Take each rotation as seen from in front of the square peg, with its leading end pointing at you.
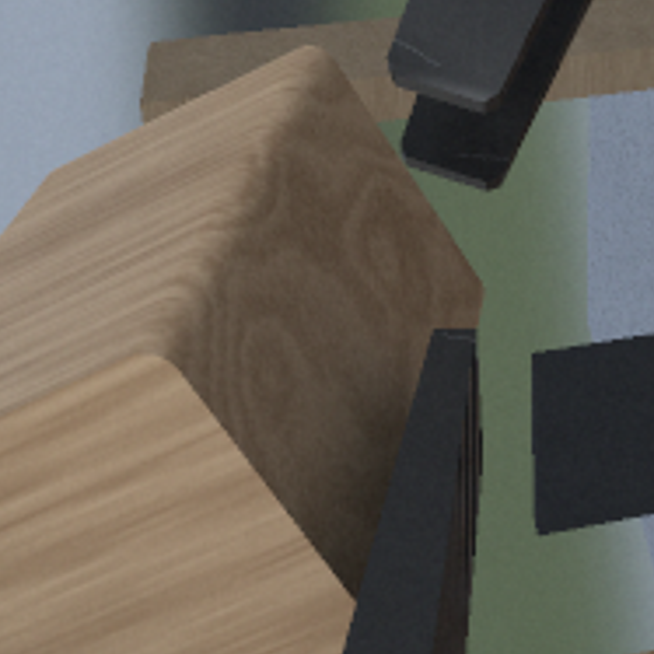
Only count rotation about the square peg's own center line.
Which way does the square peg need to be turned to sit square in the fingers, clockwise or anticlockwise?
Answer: anticlockwise
